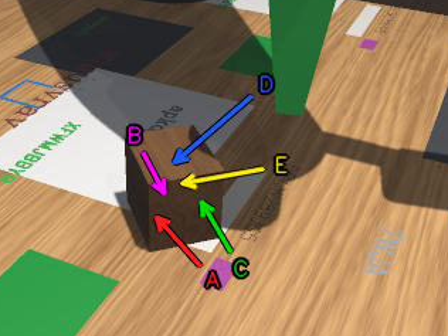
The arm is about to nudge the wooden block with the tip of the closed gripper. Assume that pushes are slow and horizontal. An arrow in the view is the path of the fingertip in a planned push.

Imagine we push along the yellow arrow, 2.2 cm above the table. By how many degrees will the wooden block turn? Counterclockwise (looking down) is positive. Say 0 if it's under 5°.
-34
